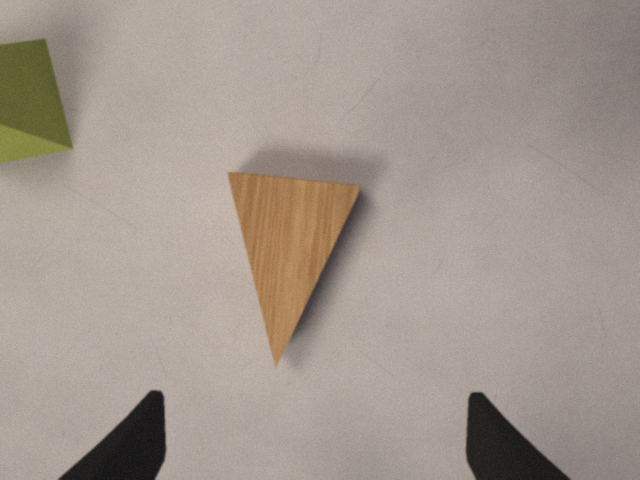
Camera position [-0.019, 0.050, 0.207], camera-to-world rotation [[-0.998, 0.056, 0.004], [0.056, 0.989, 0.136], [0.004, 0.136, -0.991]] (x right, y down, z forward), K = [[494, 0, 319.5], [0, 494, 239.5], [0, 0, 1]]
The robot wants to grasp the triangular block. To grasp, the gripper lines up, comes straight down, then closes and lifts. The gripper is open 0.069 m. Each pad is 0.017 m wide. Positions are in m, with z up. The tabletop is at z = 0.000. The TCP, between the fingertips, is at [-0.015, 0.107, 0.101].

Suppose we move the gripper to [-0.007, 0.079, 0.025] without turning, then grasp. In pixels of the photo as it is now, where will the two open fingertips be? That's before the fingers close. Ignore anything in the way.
[199, 250] and [385, 251]

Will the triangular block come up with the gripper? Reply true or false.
false

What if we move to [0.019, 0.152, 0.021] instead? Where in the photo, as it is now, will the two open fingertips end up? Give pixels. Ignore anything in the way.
[151, 432] and [323, 432]

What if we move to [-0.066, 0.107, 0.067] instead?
[373, 357] and [606, 358]

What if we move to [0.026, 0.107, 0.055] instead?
[83, 358] and [298, 359]

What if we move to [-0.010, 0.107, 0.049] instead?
[199, 345] and [406, 346]
